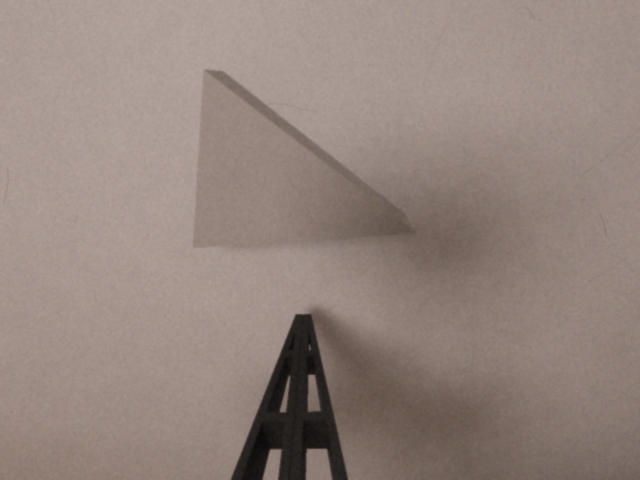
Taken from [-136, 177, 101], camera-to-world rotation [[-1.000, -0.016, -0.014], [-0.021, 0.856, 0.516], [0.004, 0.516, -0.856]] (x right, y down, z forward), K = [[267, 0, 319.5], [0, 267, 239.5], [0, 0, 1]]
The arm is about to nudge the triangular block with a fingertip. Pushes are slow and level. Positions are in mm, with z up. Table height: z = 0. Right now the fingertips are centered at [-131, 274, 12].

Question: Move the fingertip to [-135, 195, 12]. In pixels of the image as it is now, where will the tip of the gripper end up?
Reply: [312, 146]

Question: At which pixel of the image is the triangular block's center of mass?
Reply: [279, 186]

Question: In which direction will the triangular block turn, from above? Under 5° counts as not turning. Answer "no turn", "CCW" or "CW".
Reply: CCW

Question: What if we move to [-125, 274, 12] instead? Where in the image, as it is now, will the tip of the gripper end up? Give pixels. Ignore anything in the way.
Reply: [291, 318]

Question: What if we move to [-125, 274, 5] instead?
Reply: [291, 306]
